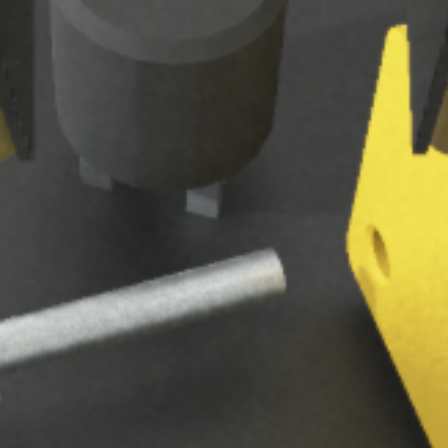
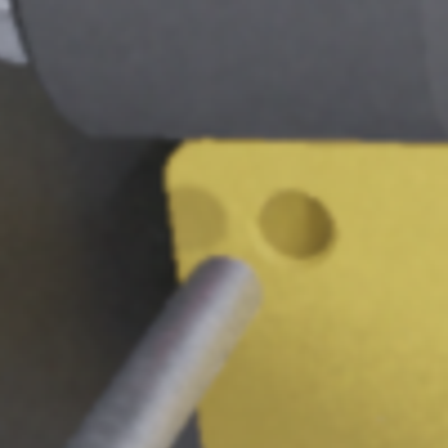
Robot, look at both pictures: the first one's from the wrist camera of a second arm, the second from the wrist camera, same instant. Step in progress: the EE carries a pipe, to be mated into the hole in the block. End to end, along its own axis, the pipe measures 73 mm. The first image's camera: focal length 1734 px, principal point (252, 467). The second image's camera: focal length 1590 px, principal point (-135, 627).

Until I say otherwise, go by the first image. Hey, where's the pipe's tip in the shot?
(276, 272)

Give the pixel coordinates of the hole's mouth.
(377, 255)

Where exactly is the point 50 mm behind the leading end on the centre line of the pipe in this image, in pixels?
(10, 346)

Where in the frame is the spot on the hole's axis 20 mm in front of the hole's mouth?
(274, 283)

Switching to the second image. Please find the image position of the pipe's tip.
(225, 289)

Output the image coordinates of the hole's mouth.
(291, 230)

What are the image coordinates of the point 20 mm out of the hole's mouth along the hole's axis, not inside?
(234, 317)

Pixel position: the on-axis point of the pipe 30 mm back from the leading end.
(123, 438)

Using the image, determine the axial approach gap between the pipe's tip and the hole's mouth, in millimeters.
18.5 mm

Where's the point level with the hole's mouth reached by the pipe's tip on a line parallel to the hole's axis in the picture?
(279, 209)

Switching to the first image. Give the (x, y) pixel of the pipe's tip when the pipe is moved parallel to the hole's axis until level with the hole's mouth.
(371, 247)

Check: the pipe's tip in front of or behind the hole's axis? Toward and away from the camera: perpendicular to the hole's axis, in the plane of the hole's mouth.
Behind

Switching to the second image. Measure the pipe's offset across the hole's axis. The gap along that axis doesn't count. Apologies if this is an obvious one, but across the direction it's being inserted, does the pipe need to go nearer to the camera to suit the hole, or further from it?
further
